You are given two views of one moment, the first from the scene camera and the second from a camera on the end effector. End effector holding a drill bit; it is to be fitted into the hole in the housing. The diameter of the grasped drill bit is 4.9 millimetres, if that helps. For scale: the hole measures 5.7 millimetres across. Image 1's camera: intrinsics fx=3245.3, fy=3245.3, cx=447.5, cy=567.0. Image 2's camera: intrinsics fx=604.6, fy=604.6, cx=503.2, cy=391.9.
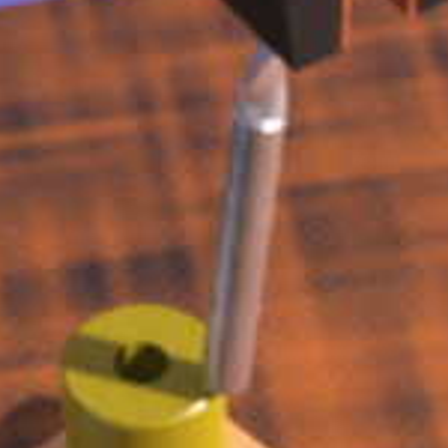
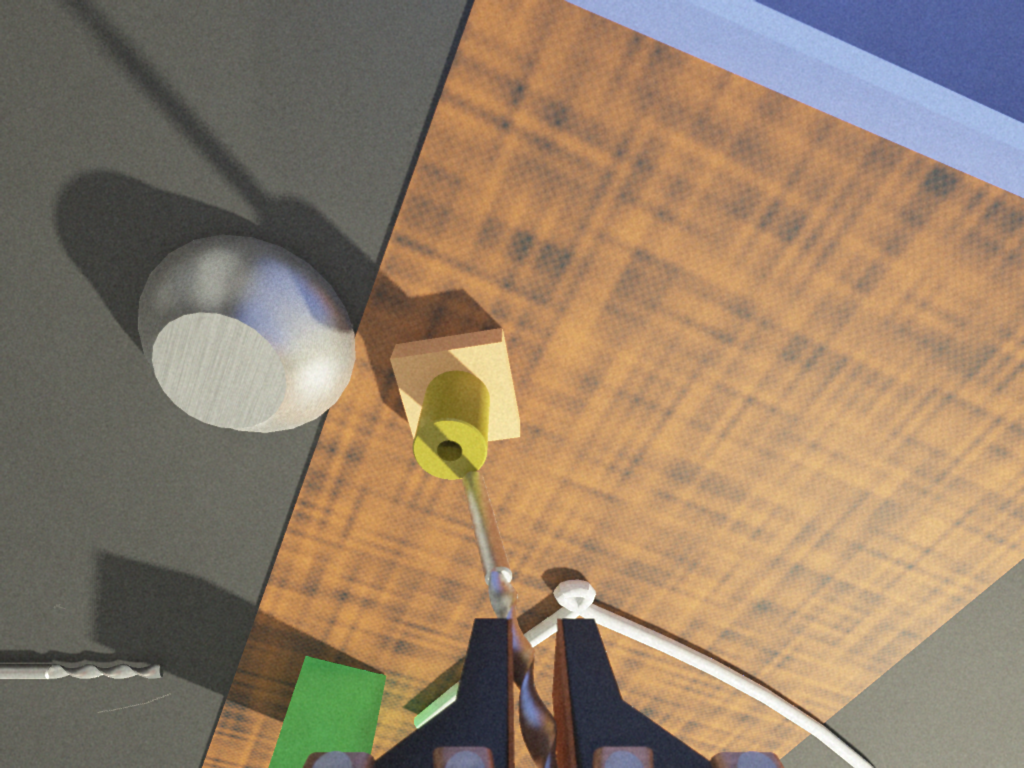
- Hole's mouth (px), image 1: x=141, y=363
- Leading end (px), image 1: x=224, y=384
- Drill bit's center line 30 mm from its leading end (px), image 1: x=256, y=133
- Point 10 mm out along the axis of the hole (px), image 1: x=137, y=295
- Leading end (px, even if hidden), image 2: x=472, y=479
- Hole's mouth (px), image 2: x=449, y=450
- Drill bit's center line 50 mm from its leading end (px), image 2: x=520, y=659
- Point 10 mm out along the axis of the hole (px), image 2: x=445, y=479
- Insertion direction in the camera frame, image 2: [0.01, -0.50, 0.87]
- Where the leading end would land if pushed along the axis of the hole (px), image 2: x=472, y=477
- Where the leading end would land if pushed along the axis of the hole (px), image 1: x=224, y=387

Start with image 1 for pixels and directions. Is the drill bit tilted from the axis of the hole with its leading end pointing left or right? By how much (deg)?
Left, 7°

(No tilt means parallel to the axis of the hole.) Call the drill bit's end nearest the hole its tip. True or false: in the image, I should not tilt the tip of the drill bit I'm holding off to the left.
True

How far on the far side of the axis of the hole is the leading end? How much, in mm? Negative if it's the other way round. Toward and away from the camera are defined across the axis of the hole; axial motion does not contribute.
-3.7

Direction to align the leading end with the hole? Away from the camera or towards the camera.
Away

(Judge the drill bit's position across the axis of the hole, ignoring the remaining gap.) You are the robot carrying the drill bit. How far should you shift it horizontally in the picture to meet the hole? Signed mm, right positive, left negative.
-8.1 mm

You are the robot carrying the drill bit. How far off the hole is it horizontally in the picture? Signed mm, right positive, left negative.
+8.1 mm

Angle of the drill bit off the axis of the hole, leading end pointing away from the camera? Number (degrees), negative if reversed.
-10

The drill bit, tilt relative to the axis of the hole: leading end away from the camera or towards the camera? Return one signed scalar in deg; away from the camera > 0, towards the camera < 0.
-10

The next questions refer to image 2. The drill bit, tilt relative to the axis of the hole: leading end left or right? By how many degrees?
Left, 11°
